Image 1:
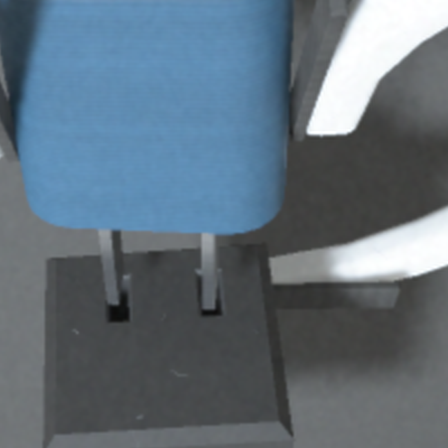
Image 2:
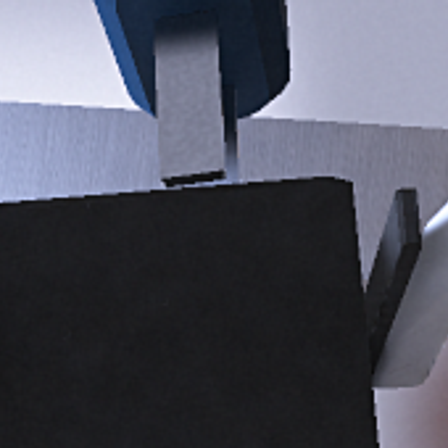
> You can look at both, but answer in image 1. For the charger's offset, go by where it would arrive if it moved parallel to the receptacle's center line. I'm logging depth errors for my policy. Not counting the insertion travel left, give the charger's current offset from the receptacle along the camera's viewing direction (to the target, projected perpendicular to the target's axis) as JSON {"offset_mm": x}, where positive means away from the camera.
{"offset_mm": -2.9}
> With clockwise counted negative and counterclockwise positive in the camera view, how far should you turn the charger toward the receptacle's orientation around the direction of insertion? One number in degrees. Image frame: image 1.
+8.7°
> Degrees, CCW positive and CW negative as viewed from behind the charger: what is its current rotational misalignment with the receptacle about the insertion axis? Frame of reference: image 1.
-8.7°
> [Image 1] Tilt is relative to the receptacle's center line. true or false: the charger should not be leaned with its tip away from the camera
false
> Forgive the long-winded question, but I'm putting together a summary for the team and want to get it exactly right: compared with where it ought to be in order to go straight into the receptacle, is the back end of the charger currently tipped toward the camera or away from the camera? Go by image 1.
Away
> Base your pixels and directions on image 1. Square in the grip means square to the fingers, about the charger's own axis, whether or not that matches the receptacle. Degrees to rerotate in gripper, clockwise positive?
-8.7°
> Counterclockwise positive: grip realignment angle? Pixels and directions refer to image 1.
+8.7°
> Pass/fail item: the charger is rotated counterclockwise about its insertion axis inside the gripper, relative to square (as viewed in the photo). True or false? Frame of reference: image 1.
False
